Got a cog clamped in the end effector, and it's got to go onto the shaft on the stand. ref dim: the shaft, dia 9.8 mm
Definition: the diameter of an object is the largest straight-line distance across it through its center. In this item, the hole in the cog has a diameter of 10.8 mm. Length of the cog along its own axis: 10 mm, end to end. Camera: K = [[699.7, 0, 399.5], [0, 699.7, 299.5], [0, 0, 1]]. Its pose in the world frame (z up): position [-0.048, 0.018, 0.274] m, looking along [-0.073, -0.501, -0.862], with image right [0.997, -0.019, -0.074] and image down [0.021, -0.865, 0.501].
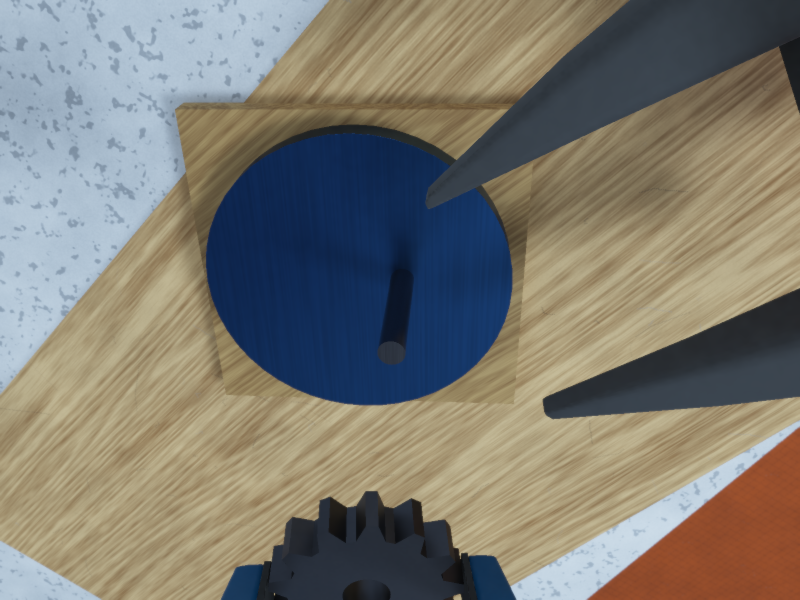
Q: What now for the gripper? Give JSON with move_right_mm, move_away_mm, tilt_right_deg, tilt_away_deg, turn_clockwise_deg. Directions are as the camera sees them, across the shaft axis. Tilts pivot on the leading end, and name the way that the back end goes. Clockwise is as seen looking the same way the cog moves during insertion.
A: {"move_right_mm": -1.3, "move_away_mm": 2.4, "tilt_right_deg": -7, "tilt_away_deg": 1, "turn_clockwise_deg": 0}

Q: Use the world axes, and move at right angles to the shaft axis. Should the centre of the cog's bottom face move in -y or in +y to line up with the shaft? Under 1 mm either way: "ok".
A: -y

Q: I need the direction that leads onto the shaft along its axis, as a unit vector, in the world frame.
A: [0.00, 0.00, -1.00]

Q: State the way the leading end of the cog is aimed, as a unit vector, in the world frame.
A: [-0.12, 0.00, -0.99]

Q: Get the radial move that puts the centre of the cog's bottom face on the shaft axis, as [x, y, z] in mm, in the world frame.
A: [-1.6, -2.2, 0.0]

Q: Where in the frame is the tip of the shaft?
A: (391, 353)

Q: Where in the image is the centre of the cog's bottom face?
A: (366, 558)

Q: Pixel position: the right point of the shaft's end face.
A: (405, 355)

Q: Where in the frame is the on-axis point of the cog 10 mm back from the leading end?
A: (366, 595)

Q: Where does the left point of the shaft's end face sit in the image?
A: (377, 351)

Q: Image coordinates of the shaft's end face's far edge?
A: (389, 364)

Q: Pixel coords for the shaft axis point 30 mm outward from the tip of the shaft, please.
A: (383, 408)

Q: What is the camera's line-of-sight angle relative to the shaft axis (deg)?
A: 35°

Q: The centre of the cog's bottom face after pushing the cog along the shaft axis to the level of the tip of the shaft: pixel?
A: (395, 347)

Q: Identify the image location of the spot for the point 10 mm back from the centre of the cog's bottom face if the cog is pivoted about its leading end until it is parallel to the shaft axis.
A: (361, 595)
